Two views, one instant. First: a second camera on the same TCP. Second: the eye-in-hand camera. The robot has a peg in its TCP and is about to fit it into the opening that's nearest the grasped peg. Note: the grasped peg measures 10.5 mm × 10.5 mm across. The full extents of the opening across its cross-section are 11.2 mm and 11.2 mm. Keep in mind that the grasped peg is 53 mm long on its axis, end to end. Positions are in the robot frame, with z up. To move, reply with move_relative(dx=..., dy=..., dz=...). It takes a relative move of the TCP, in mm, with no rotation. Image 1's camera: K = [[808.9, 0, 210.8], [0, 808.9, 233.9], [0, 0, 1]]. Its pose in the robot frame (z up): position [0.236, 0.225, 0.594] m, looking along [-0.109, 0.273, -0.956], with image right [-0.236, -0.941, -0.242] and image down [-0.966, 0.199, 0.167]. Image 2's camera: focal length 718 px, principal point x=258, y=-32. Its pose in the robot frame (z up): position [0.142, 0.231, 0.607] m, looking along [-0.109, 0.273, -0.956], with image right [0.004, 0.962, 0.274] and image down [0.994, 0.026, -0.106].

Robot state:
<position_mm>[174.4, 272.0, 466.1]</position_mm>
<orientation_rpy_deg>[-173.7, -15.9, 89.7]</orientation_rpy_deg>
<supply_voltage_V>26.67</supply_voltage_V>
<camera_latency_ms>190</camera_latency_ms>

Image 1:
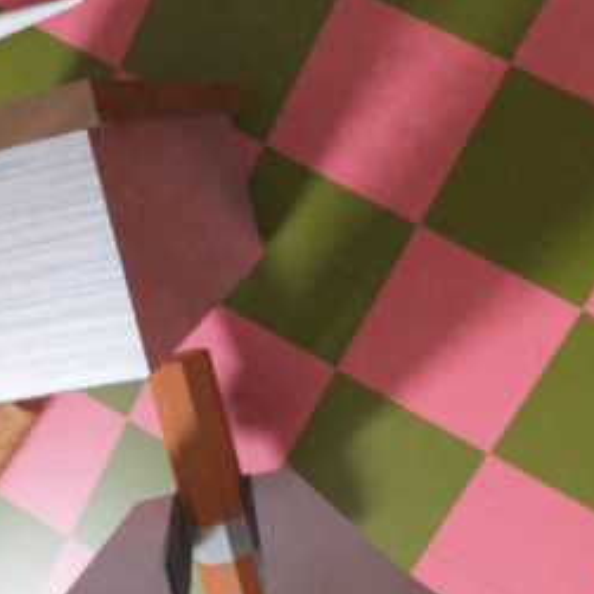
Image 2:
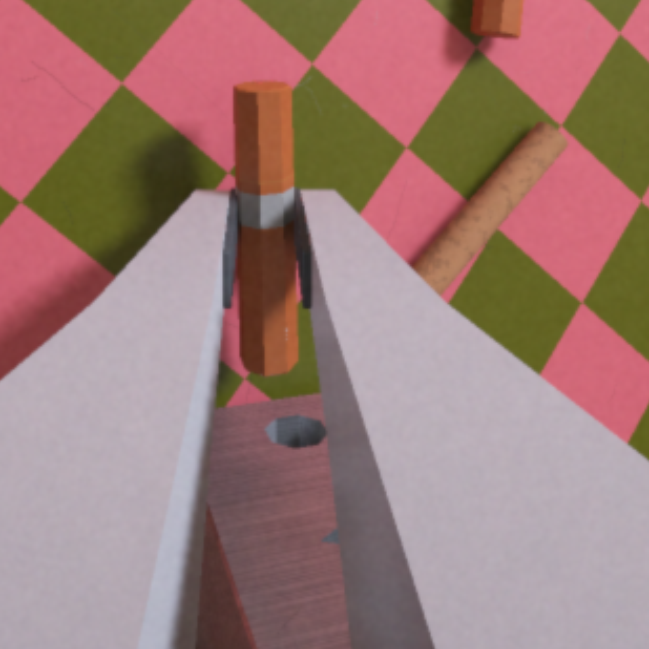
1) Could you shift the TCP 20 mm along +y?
move_relative(dx=0.0, dy=20.0, dz=0.0)
